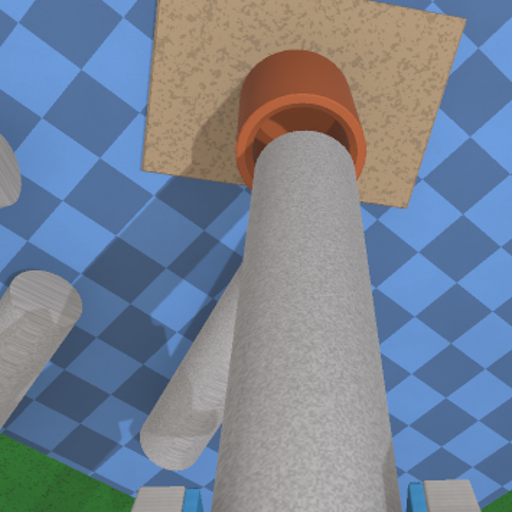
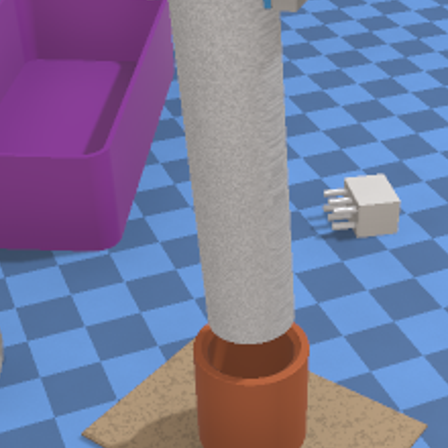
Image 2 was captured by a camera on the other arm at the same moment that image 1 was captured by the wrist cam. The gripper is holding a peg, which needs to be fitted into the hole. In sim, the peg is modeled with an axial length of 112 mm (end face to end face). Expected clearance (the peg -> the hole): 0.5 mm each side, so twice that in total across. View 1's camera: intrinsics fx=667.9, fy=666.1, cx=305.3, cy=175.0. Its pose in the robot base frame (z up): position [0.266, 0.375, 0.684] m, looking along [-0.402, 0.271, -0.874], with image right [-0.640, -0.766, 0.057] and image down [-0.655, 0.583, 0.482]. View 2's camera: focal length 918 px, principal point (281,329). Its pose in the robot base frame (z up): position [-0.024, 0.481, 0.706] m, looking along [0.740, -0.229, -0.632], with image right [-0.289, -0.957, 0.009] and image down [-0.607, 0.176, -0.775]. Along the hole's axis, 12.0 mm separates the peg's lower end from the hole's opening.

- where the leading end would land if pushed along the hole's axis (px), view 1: (302,155)
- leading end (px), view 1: (304,175)
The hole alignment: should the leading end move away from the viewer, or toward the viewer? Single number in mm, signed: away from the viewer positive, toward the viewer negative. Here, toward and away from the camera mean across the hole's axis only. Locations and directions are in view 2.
0.2
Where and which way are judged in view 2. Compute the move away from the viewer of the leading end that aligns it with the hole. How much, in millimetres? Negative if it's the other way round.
0.2
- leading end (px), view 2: (251,316)
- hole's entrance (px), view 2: (251,345)
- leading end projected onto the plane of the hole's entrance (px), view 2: (251,345)
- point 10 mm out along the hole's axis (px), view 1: (303,171)
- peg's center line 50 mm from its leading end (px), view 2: (239,175)
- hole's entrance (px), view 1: (301,155)
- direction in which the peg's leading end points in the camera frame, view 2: [0.05, 0.78, 0.63]
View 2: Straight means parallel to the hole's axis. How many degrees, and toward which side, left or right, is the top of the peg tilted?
3 degrees, left
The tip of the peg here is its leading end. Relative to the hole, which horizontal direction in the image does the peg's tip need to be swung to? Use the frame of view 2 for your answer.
Left
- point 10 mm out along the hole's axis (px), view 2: (250,320)
